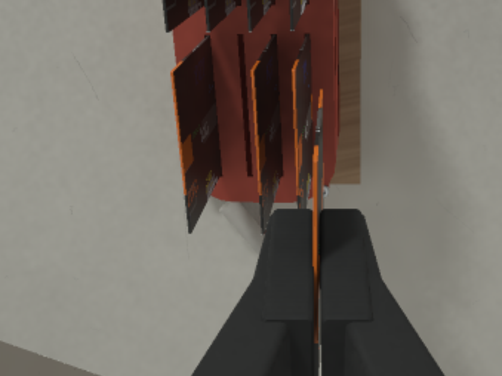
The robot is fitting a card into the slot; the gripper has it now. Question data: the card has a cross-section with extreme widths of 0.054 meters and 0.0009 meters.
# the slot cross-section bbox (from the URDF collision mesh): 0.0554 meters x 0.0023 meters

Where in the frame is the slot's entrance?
[245, 108]
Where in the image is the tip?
[321, 173]
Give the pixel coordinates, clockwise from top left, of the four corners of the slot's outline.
[237, 34], [243, 34], [252, 176], [247, 176]
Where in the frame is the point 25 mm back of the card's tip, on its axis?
[320, 197]
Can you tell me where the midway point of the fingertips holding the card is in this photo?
[317, 241]
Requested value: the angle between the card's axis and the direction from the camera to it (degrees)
16
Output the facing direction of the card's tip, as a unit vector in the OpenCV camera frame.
[0.04, -0.33, 0.94]
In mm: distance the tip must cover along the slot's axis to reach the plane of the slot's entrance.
44.1 mm
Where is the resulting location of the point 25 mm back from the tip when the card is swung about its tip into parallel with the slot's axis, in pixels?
[316, 205]
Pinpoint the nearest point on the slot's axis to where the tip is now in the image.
[223, 148]
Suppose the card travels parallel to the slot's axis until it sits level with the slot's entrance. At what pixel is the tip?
[328, 129]
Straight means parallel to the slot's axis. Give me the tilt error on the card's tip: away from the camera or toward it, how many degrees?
Away from the camera, 7°
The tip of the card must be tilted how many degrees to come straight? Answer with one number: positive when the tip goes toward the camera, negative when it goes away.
+7°
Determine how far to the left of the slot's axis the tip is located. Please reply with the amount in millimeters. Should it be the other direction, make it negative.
-32.3
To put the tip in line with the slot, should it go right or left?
Left
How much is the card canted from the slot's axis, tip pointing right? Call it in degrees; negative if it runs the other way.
0
